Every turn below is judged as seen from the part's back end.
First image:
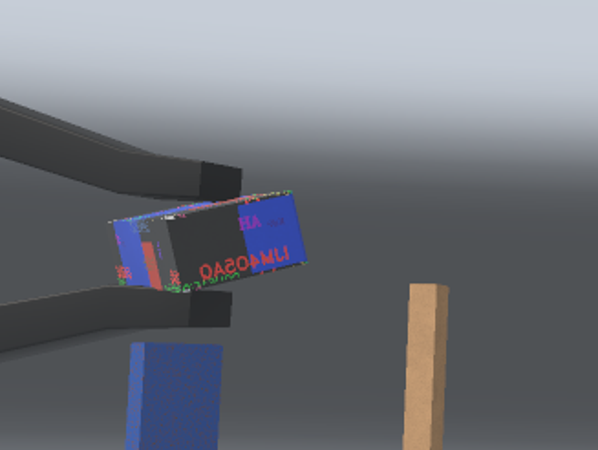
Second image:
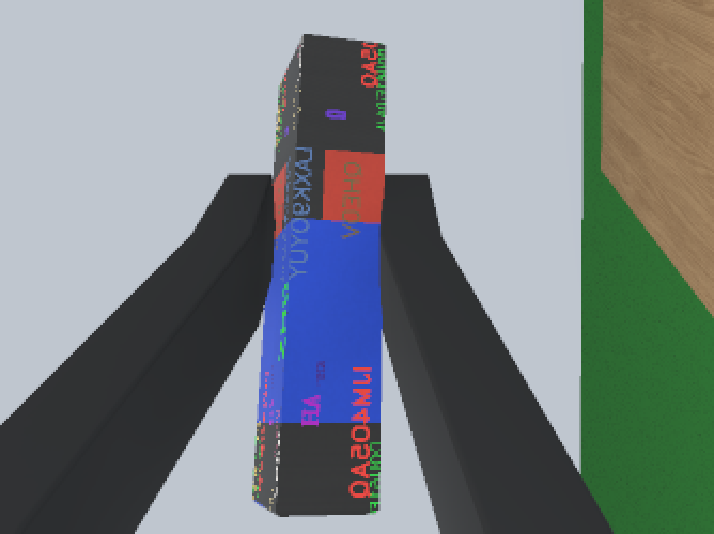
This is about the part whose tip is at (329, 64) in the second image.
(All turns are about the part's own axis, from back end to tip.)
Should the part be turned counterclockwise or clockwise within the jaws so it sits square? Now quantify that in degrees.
Counterclockwise, 17.2 degrees
